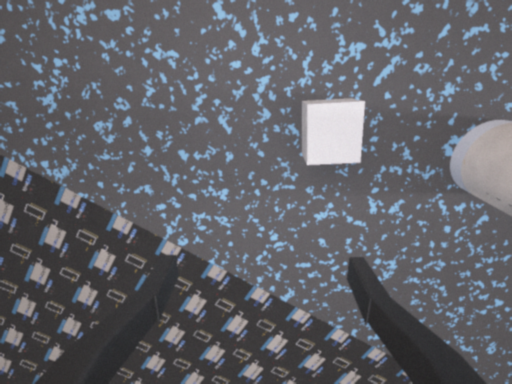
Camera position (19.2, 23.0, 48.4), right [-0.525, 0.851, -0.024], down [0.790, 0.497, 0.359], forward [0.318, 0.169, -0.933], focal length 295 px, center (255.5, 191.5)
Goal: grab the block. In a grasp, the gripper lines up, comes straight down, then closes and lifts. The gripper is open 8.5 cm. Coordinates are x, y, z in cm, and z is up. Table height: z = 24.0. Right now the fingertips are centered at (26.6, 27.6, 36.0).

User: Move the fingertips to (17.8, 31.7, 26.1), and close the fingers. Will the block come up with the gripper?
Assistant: No.
